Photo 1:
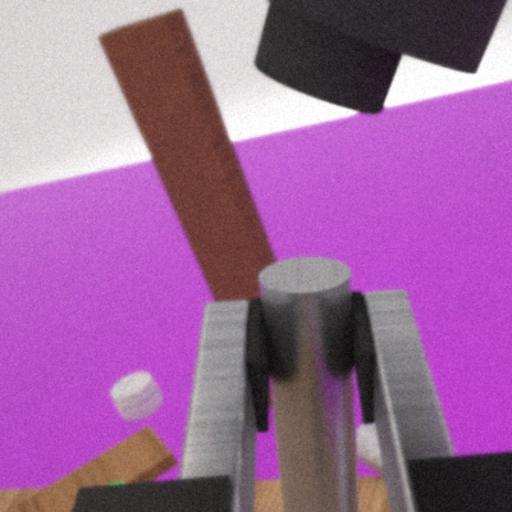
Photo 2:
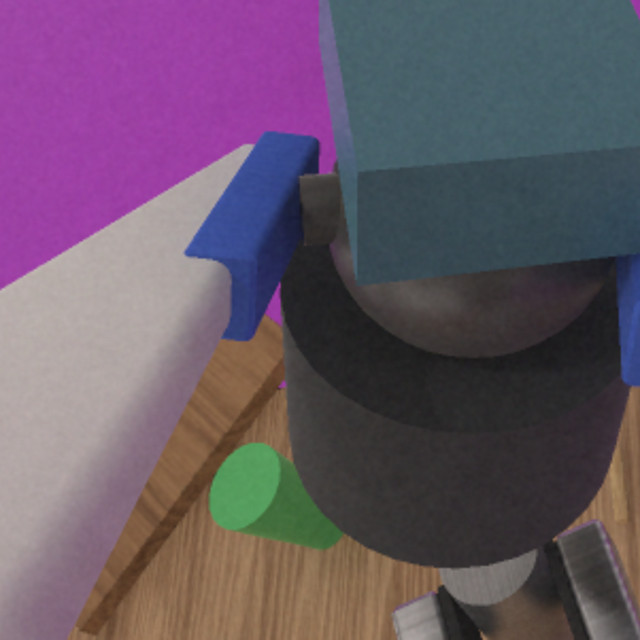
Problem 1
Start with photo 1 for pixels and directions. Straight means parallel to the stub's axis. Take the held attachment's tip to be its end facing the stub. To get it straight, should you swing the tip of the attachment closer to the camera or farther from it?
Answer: closer
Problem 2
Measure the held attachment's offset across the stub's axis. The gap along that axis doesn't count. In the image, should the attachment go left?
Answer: Yes
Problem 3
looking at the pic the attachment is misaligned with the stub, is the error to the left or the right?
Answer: to the right
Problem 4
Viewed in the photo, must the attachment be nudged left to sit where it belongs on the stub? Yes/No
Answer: Yes
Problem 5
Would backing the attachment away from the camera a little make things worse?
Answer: No
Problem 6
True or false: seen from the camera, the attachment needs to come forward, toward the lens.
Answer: False
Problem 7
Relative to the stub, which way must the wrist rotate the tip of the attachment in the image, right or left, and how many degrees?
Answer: Right, 21 degrees
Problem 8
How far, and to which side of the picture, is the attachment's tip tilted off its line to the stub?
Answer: 21° to the left
